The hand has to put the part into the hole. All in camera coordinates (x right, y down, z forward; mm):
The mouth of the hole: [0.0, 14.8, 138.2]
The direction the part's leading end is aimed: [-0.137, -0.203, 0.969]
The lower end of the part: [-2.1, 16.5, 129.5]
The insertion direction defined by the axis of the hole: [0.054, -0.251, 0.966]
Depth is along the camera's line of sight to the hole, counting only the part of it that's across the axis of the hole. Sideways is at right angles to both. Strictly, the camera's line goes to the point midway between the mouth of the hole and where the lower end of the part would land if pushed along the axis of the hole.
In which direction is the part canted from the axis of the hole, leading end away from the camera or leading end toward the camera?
Away

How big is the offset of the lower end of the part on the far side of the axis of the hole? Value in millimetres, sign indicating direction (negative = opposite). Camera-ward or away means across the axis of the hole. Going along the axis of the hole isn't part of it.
-0.3

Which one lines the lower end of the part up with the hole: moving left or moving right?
Right

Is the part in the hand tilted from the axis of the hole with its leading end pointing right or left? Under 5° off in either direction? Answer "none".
Left
